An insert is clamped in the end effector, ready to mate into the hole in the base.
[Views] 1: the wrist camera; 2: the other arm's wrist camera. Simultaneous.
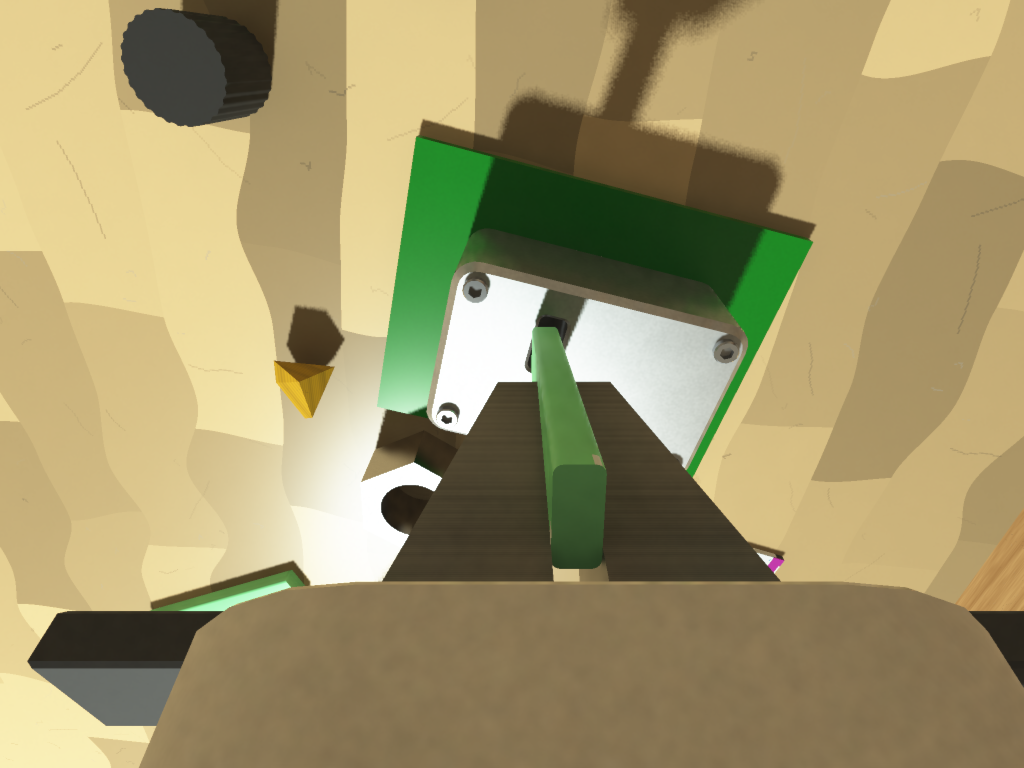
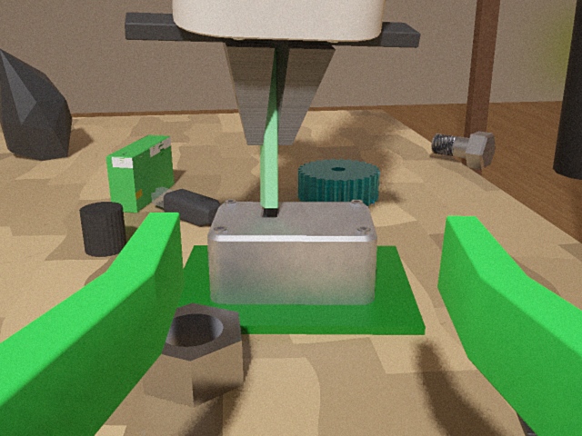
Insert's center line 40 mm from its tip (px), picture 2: [268, 111]
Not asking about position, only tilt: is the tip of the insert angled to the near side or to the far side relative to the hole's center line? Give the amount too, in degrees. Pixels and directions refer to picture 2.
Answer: Near side, 12 degrees
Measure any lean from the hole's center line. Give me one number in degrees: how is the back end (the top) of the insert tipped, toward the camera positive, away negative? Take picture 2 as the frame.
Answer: -12°
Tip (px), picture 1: [544, 355]
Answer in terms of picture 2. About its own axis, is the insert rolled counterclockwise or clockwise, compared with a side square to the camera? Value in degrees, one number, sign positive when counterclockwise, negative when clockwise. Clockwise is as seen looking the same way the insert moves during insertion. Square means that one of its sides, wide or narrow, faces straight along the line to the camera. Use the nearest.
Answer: 10
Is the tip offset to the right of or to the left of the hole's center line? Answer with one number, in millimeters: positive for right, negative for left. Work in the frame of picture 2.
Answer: -0.4
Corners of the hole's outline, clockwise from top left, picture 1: [541, 316], [569, 323], [552, 375], [526, 369]
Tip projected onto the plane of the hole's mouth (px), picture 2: [269, 212]
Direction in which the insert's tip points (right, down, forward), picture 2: [0.00, 0.99, 0.14]
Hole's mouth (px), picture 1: [547, 346]
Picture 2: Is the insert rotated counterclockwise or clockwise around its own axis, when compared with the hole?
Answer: Counterclockwise
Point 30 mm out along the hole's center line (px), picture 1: [548, 420]
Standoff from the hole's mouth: 2.9 mm
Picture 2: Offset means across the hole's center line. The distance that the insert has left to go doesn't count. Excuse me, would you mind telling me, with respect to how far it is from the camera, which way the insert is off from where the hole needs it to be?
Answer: Too near the camera
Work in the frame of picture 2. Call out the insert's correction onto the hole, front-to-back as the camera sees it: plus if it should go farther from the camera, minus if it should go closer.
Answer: +0.8 mm
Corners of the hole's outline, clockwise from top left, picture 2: [263, 206], [278, 206], [276, 217], [261, 217]
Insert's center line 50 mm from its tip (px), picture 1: [564, 450]
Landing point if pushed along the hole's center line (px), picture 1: [544, 349]
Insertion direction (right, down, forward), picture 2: [0.01, 0.94, 0.34]
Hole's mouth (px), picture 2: [270, 211]
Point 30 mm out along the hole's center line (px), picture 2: [269, 143]
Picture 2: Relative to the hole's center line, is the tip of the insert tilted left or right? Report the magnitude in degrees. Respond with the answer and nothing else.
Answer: Left, 1 degree
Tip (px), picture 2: [269, 206]
